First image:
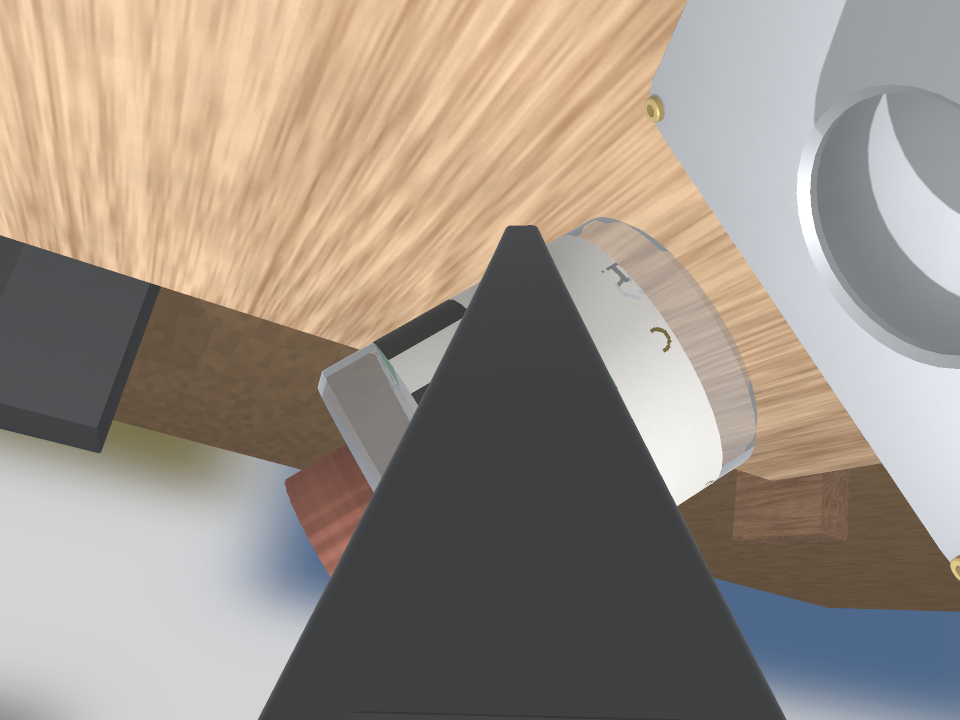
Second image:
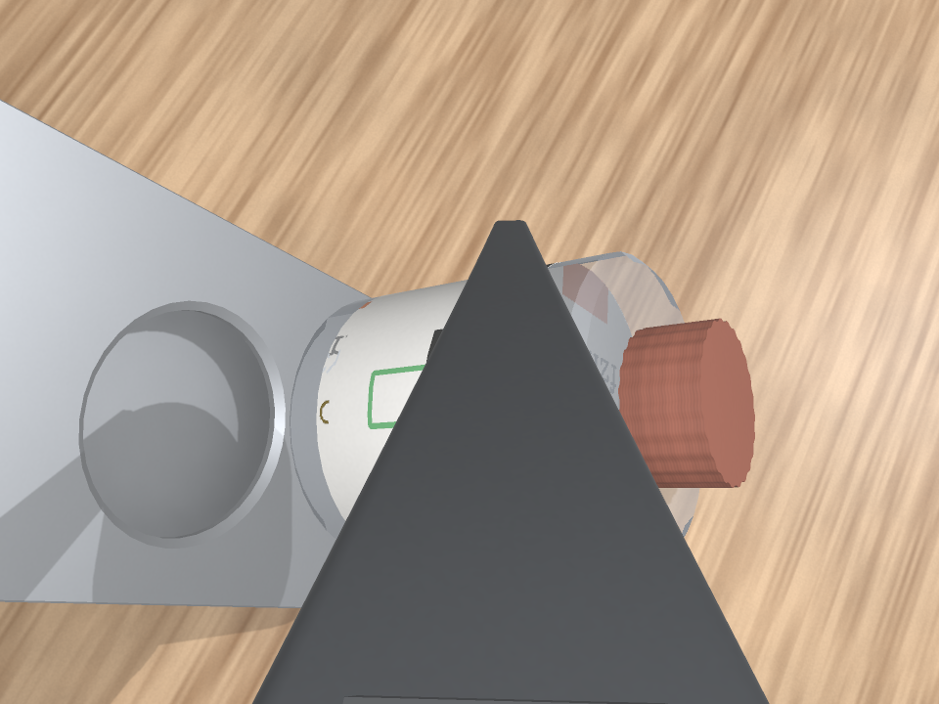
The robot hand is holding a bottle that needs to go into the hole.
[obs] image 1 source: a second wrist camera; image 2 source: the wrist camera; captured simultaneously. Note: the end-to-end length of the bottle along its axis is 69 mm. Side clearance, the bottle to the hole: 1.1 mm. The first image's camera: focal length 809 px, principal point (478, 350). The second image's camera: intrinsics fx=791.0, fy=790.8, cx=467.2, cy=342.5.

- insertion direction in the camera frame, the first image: [0.88, -0.41, 0.23]

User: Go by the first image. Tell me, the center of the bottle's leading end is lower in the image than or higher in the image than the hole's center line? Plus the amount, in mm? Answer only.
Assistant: 2.0 mm higher

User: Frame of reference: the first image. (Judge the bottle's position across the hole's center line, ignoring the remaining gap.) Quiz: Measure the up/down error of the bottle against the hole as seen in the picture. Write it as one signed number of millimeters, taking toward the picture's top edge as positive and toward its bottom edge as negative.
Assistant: +2.0 mm
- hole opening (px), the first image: (904, 233)
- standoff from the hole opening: 51.2 mm

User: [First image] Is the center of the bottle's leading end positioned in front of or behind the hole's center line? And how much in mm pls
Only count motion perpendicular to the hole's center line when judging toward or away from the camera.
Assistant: 3.1 mm behind
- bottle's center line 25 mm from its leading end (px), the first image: (549, 408)
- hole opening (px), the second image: (195, 423)
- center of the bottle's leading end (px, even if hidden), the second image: (378, 425)

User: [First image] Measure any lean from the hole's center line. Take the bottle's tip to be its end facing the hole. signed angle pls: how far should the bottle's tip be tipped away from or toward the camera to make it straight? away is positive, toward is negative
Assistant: +4°

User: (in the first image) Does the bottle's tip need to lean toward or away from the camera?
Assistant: It needs to lean away from the camera.
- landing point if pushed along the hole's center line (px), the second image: (207, 414)
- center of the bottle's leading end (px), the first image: (667, 337)
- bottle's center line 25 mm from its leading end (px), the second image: (483, 418)
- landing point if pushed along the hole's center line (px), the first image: (888, 229)
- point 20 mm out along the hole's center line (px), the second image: (256, 427)
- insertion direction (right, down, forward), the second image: [-0.84, 0.01, 0.54]

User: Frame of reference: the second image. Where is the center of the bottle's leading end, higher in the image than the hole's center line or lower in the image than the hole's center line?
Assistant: higher

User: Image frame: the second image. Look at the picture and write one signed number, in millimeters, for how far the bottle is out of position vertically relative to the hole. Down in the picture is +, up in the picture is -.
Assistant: -2.3 mm
